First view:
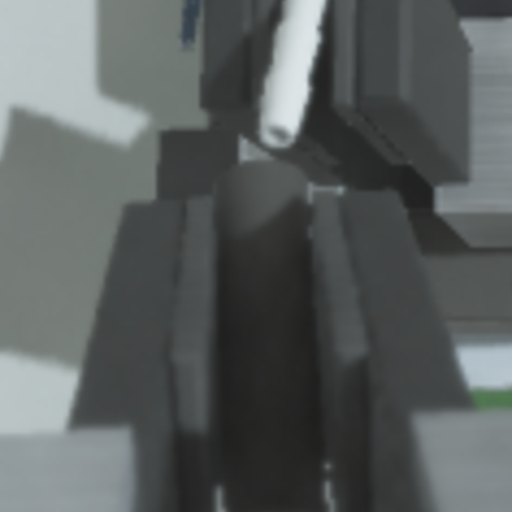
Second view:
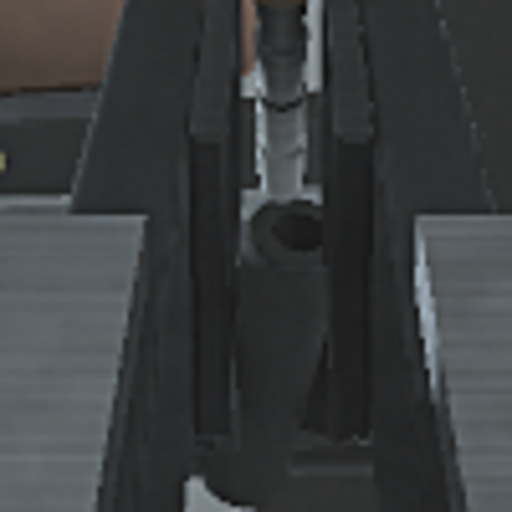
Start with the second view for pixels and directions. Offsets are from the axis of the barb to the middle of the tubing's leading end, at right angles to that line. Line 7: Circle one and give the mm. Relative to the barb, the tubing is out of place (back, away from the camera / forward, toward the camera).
Forward, toward the camera, 2.5 mm
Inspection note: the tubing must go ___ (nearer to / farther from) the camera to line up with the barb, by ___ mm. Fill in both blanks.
Farther from, 2.5 mm
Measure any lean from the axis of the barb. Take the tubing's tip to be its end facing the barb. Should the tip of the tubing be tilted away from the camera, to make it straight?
No
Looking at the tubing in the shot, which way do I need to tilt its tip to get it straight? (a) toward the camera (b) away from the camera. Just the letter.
a
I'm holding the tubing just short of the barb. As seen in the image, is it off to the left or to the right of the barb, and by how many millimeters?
To the right, 1.6 mm
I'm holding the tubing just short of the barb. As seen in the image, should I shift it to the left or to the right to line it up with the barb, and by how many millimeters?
To the left, 1.6 mm
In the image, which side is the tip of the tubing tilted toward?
Right
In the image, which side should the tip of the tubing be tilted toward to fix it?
Left
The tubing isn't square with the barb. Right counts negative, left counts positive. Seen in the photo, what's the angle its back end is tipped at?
9°
